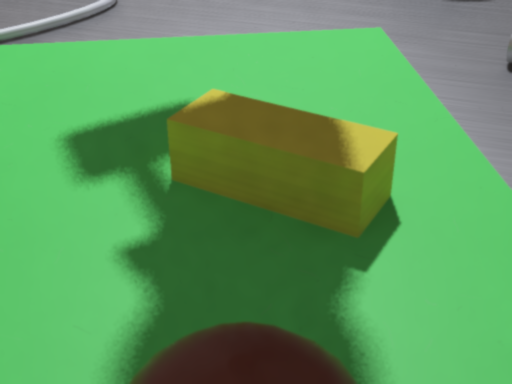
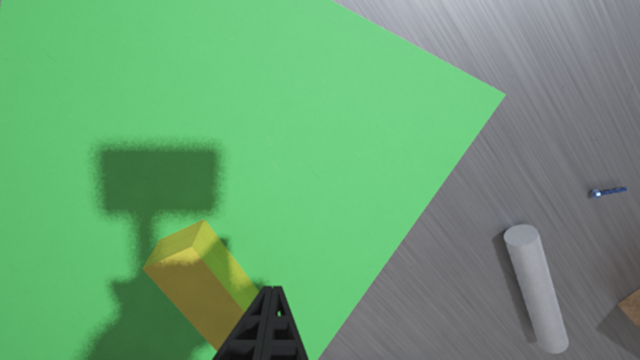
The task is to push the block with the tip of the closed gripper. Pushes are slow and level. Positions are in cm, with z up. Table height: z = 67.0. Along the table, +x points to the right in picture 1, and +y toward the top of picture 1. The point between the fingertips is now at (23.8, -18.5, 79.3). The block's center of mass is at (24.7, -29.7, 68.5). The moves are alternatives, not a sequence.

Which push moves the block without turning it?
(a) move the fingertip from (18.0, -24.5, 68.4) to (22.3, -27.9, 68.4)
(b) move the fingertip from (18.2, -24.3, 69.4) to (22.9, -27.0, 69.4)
(a)

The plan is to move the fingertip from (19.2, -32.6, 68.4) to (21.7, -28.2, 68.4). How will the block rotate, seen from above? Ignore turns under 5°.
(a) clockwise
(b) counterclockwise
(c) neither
a

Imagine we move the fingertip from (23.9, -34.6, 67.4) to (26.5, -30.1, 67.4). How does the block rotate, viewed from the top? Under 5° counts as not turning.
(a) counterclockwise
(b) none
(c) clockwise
a

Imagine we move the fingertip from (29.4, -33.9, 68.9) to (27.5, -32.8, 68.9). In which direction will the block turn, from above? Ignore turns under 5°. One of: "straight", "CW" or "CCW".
straight

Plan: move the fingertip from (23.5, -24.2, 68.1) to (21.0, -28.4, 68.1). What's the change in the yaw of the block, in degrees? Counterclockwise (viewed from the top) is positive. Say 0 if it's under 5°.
31

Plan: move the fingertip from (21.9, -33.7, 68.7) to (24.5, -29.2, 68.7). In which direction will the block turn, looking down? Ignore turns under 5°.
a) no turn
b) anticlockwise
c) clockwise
c

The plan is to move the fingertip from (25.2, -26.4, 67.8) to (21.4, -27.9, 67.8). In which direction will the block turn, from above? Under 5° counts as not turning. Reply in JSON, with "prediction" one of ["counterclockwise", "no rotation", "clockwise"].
{"prediction": "counterclockwise"}

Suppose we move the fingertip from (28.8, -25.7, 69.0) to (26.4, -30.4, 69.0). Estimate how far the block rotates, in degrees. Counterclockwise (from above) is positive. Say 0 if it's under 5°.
-22

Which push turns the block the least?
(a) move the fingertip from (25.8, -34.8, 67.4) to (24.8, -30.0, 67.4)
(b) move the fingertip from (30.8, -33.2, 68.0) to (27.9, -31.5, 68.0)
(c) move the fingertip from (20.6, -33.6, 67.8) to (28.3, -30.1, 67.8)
(b)

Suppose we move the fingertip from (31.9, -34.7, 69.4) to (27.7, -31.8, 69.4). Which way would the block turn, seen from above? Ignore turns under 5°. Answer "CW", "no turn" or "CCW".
no turn
